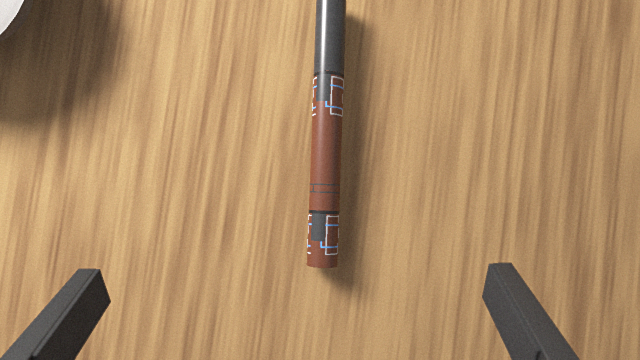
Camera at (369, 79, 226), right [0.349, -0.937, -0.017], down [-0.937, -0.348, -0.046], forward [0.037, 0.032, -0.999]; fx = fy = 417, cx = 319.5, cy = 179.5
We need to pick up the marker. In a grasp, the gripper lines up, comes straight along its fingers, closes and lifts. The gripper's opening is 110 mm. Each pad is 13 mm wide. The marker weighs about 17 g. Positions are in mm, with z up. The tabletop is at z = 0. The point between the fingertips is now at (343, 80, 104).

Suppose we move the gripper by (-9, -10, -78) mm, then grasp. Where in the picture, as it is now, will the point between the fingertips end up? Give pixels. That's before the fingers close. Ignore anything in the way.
(320, 276)

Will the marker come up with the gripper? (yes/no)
no

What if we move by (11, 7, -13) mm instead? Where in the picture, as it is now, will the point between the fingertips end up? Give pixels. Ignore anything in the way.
(288, 235)

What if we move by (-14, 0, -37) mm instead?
(288, 298)

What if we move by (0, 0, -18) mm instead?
(298, 270)

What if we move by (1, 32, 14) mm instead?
(175, 244)
